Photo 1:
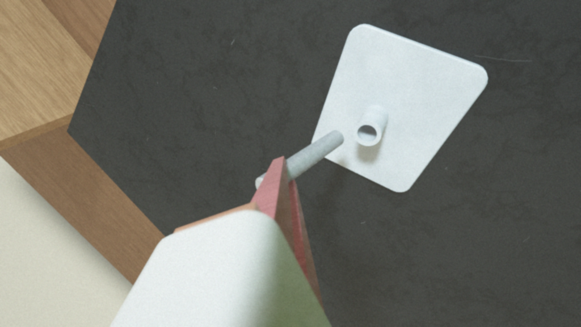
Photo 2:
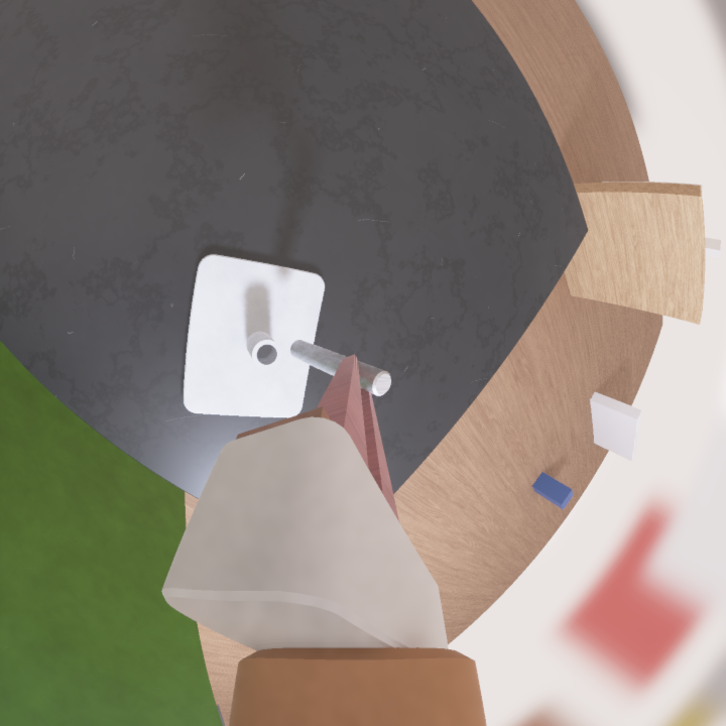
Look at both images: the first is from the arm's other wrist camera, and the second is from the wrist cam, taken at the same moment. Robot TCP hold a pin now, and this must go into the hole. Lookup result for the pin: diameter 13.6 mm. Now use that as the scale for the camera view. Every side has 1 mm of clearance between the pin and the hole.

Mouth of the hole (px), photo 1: (366, 133)
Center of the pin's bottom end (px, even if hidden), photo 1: (337, 137)
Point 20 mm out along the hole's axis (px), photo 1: (360, 145)
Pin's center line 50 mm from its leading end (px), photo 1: (298, 163)
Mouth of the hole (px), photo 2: (267, 354)
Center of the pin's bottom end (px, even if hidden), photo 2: (297, 348)
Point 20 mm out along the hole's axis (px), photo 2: (272, 362)
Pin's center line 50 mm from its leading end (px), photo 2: (340, 366)
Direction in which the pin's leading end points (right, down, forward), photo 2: [-0.67, -0.25, 0.70]
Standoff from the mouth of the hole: 9.1 mm
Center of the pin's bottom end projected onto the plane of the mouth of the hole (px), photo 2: (294, 345)
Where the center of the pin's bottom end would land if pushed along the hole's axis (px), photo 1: (340, 132)

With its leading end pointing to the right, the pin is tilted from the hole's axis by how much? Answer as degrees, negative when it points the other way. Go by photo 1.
14.1

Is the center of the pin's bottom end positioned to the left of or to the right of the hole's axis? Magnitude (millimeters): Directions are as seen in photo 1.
Left, 18.5 mm

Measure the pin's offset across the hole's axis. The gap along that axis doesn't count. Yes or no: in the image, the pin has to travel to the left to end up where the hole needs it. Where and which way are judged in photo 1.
No

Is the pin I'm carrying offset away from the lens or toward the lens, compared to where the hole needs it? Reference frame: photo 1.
It's offset away from the lens.

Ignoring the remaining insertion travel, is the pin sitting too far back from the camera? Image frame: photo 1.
Yes.
